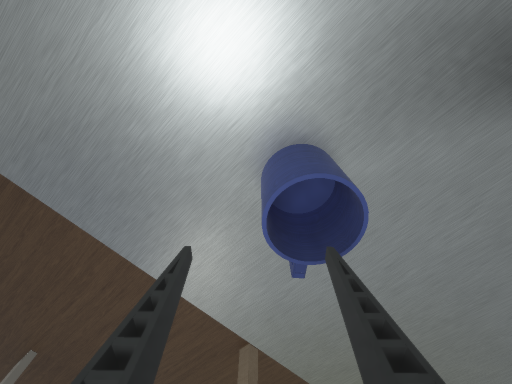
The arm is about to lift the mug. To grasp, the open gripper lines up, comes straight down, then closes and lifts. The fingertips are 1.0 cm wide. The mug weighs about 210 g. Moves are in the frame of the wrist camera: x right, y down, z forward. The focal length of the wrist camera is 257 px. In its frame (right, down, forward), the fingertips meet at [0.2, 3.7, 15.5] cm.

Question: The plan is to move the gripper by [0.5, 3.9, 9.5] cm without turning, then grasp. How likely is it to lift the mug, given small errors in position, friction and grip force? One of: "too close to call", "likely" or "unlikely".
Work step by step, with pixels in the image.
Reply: Open fingertips: [221, 269] and [304, 270]
Their height above the table: 5.7 cm
Way in: clear.
The fingers overlap it by 1.5 cm from their tips.
They only catch its edge, so the first finger pushes it aside.
Answer: unlikely

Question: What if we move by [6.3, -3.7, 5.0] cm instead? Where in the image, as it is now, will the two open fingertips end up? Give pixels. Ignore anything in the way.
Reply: [286, 192] and [388, 192]

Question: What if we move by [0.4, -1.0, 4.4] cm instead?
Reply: [211, 226] and [315, 226]
